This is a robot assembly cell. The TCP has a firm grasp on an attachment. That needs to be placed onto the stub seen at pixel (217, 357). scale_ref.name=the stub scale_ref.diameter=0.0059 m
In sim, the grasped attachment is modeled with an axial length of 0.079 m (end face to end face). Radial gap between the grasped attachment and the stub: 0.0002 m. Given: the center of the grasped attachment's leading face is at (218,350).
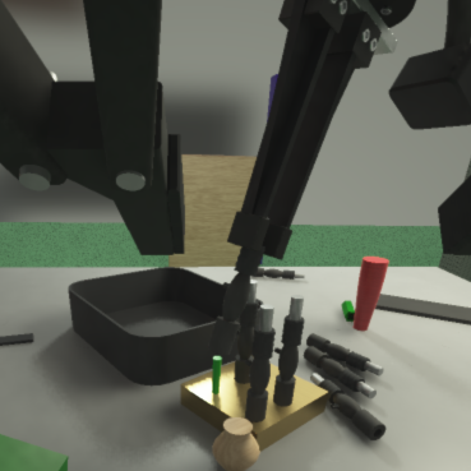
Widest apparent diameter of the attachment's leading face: 23 px
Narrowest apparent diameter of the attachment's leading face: 5 px
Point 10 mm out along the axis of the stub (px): (218,345)
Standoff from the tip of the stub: 26.1 mm
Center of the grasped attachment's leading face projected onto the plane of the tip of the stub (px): (216,388)
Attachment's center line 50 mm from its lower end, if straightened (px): (223,267)
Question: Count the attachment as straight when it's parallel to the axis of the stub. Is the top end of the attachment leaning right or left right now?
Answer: Right
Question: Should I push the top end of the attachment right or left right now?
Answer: Left
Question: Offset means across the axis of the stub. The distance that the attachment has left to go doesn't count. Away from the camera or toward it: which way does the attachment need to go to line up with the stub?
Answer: away
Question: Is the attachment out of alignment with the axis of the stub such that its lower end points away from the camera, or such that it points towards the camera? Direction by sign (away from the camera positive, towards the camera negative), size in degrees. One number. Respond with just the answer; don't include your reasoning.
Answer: -13
